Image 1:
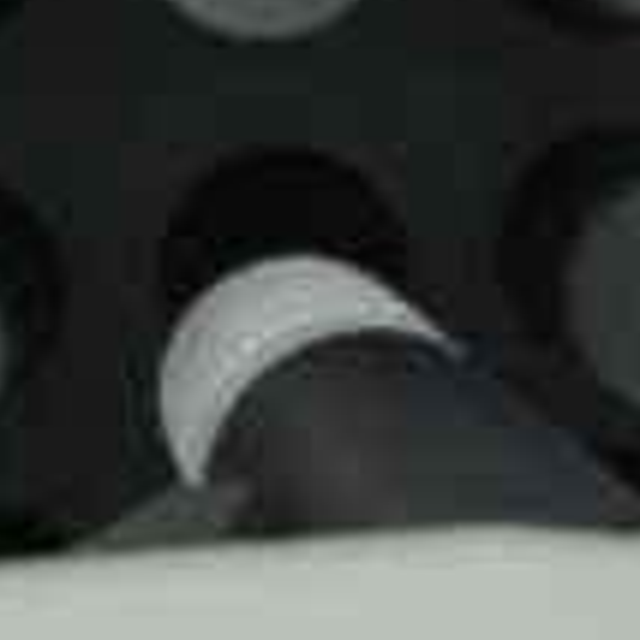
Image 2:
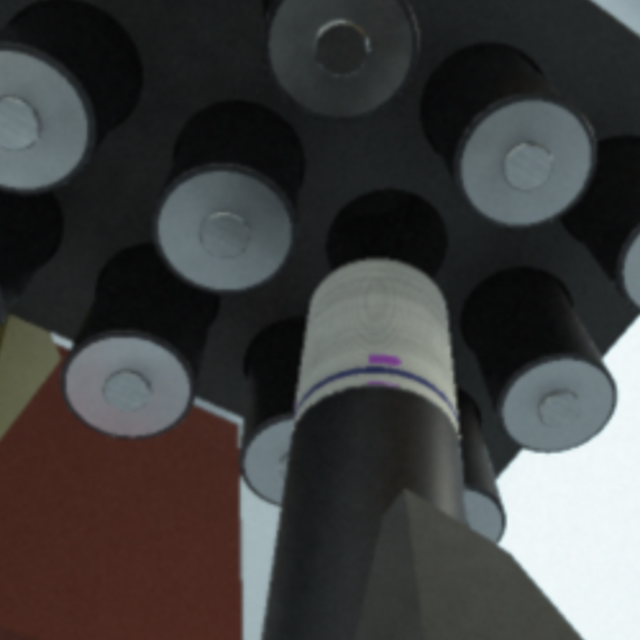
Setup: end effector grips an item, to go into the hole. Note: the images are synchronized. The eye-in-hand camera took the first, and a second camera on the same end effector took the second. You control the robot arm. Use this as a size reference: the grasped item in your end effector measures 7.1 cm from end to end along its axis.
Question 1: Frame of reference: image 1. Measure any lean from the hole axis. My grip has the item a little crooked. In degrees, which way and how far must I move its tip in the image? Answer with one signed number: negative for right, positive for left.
-8°
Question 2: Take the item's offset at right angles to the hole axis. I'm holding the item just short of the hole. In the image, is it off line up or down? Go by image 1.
down
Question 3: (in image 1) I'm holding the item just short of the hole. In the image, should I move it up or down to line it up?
up
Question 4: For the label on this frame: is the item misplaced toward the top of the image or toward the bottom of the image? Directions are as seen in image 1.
Bottom
